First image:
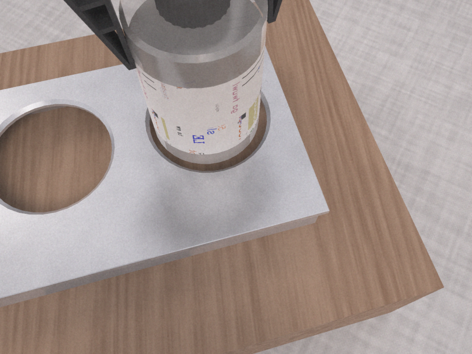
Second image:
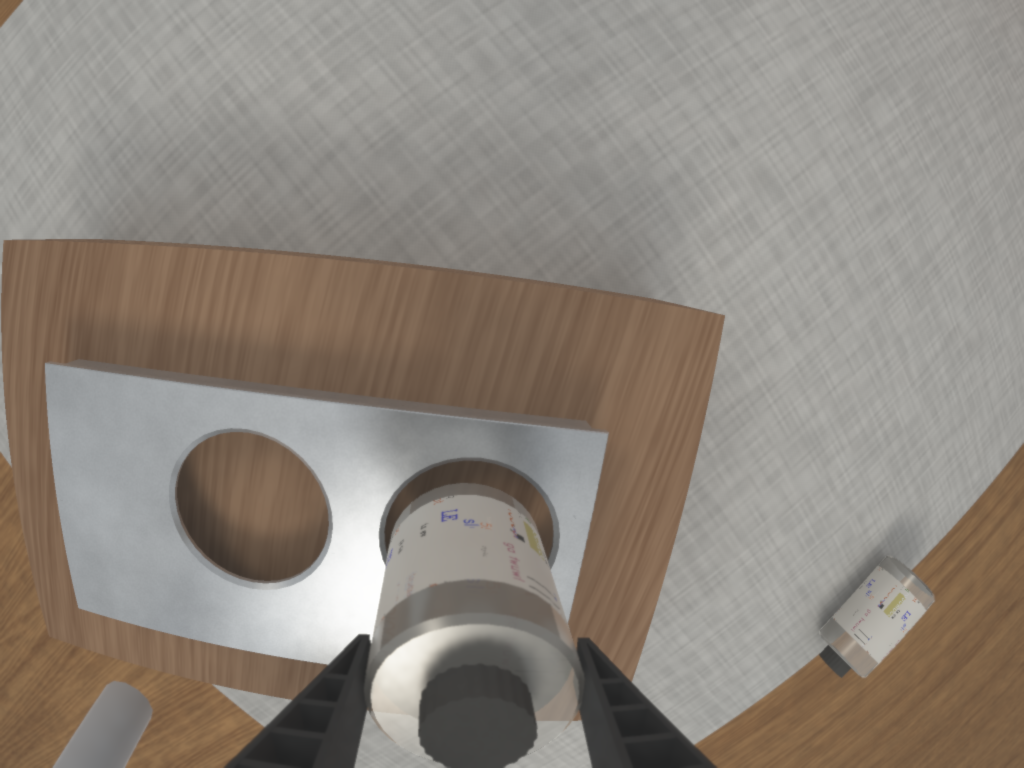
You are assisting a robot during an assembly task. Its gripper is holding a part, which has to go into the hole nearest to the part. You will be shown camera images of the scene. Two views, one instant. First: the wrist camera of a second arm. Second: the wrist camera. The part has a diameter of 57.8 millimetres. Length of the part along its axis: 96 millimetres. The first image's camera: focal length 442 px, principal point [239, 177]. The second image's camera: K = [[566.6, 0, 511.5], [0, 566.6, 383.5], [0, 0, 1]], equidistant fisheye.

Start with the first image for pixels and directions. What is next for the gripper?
It's lined up and straight, so slide it straight in.
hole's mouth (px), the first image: [208, 116]
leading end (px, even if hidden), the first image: [206, 119]
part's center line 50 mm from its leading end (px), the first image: [199, 59]
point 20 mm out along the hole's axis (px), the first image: [205, 95]
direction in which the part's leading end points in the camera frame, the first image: [-0.01, 0.42, 0.91]
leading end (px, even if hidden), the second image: [465, 549]
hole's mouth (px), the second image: [469, 542]
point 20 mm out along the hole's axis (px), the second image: [471, 568]
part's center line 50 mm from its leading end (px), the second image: [470, 627]
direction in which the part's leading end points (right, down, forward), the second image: [-0.10, -0.22, 0.97]
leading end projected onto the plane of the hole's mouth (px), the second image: [465, 547]
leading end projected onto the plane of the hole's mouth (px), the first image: [206, 120]
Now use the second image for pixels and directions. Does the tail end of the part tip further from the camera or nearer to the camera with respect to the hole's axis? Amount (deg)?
0 deg
